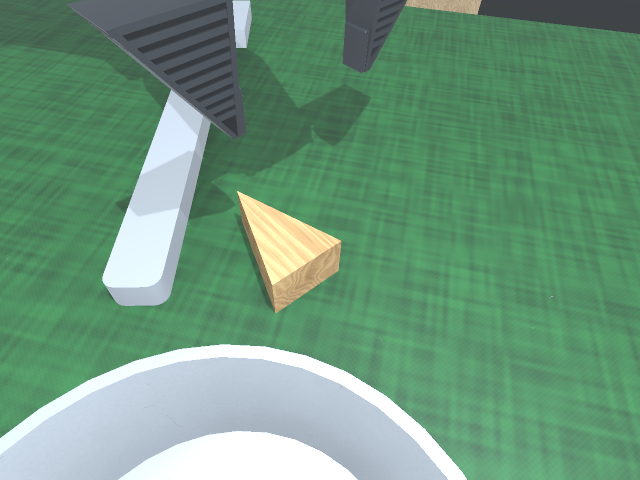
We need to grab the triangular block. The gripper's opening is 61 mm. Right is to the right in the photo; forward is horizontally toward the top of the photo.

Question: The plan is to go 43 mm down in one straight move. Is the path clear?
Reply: No
